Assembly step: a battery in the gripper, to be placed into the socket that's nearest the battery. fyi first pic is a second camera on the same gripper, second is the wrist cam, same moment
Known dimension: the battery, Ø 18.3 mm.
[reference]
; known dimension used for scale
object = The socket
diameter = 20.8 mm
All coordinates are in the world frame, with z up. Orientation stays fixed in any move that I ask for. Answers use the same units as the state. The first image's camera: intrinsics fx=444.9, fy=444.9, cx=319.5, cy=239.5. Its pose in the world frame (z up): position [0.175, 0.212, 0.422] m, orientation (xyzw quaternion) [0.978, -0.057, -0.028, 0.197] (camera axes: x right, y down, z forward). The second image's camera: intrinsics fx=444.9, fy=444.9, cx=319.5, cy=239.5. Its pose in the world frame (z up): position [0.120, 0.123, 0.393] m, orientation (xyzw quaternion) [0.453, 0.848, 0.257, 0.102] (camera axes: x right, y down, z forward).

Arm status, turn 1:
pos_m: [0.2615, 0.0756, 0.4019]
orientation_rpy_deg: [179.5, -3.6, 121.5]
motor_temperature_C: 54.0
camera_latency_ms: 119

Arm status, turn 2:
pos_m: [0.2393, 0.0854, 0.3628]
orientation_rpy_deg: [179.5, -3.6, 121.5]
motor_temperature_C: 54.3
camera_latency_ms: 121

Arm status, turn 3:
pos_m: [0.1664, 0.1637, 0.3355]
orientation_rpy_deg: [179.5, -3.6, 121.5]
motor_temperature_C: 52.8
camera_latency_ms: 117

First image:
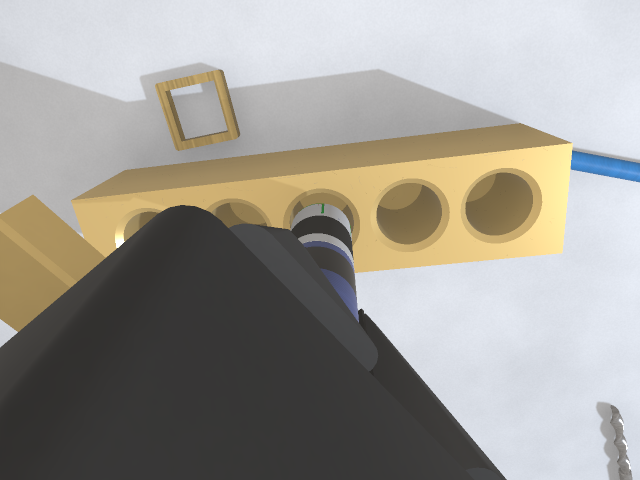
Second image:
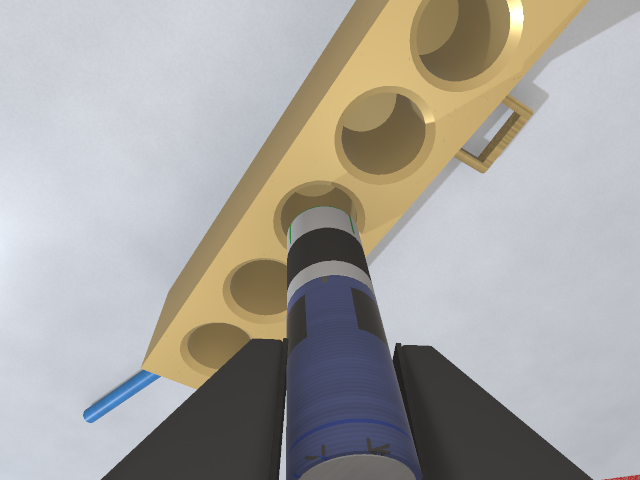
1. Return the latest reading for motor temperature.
52.8 C
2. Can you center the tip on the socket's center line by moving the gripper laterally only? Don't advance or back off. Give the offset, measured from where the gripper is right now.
[-0.0001, -0.0006, 0.0000]
